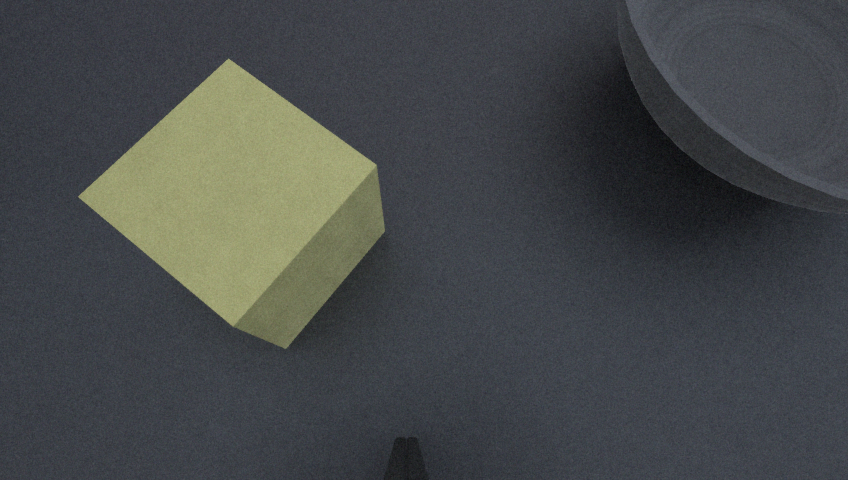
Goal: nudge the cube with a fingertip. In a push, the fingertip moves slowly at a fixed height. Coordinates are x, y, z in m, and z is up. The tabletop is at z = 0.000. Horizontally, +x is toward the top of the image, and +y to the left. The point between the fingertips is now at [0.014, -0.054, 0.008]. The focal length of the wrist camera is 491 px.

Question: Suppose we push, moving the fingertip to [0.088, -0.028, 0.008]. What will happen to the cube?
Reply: It slides, and turns counterclockwise by about 25° (seen from above).

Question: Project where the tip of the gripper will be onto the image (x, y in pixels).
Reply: [330, 207]

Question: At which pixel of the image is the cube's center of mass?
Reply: [259, 217]

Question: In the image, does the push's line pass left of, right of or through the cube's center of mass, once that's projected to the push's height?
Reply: Right of it
